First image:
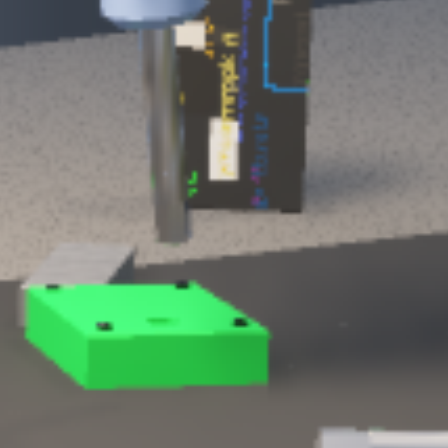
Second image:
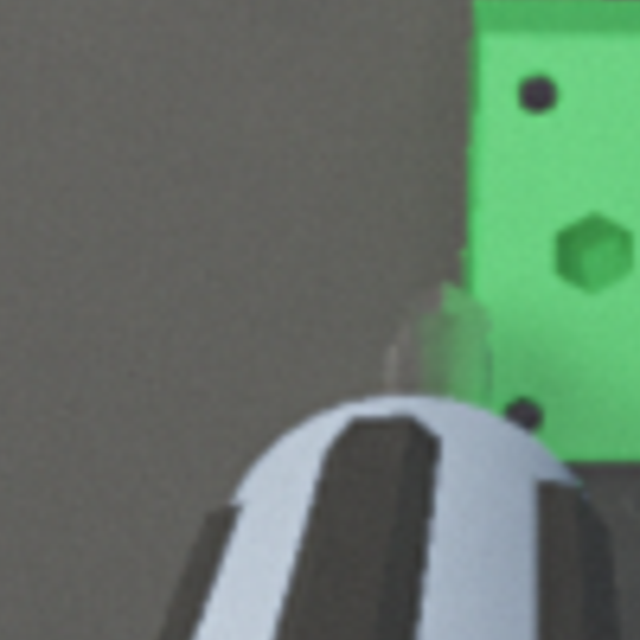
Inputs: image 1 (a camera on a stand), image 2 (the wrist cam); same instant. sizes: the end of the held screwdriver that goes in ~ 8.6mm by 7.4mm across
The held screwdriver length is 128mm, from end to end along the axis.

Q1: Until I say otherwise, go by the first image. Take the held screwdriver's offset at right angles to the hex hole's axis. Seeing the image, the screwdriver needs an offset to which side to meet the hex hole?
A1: The left
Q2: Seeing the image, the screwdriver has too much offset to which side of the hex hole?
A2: The right
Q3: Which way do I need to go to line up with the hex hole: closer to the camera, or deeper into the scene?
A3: Deeper into the scene.
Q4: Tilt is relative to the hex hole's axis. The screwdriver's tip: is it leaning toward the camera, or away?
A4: away
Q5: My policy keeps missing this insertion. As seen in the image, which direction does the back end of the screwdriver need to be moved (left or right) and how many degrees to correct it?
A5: Right, 7 degrees
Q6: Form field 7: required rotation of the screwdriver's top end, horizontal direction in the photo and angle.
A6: Right, 7°
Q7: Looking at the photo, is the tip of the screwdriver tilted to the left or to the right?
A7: To the right.
